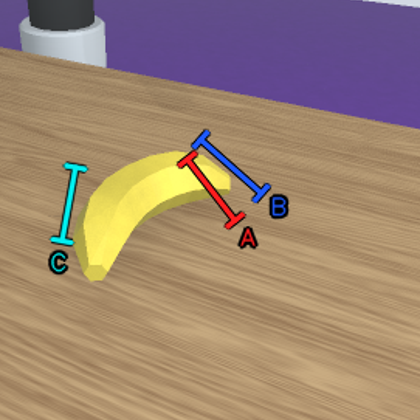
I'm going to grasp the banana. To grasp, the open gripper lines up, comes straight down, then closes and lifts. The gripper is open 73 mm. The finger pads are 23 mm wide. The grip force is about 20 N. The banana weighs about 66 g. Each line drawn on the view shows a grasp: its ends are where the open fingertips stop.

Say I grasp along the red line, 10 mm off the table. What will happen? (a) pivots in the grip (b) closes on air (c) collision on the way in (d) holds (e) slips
d
